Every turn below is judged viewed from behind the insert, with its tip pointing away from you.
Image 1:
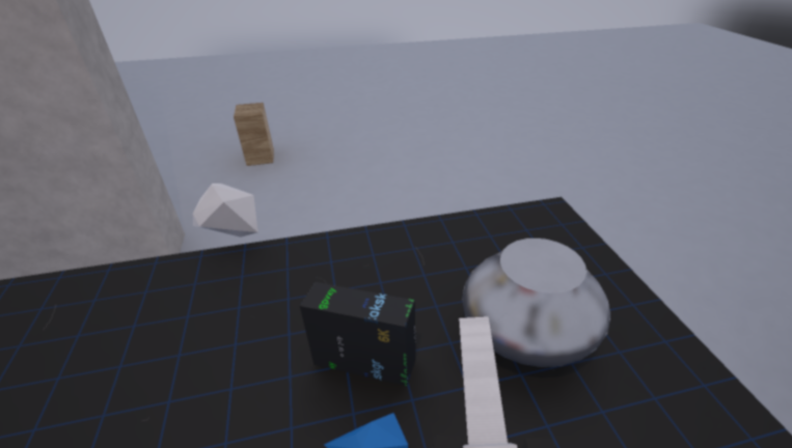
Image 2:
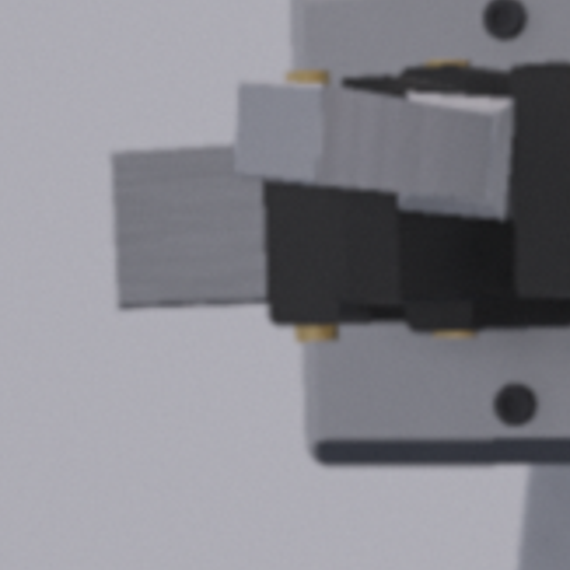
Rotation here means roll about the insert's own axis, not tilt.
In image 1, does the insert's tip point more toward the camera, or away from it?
away
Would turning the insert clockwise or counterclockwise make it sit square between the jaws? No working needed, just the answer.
clockwise
